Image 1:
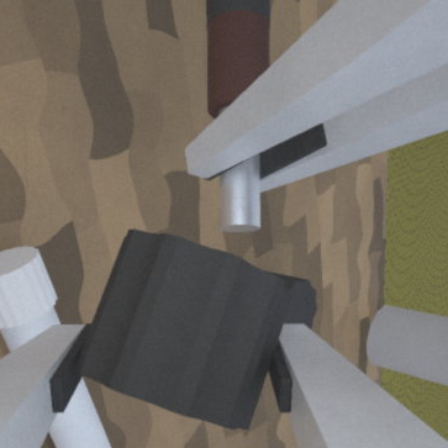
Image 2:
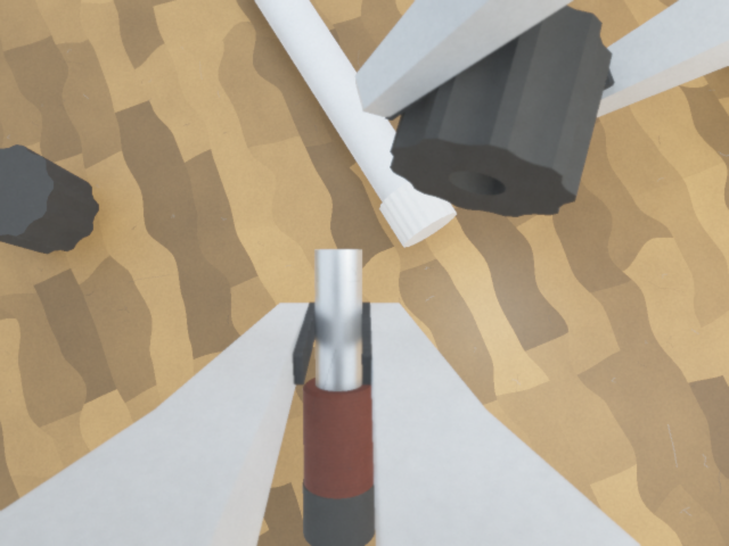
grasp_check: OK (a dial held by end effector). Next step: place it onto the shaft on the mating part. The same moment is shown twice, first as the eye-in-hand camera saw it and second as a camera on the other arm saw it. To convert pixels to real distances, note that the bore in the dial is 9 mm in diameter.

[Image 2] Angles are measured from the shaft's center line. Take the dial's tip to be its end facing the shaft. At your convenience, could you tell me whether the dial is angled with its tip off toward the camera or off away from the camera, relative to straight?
Toward
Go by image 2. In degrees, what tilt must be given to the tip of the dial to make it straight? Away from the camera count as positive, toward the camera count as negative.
+12°
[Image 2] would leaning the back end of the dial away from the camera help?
no
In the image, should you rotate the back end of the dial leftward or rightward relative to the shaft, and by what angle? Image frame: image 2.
Leftward, 16°
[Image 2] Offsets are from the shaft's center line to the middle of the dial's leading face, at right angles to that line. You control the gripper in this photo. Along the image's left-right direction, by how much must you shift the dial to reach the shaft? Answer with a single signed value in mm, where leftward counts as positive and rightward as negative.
+23.0 mm
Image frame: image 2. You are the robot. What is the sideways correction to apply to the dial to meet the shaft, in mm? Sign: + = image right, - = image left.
-23.0 mm
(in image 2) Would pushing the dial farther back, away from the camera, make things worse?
No
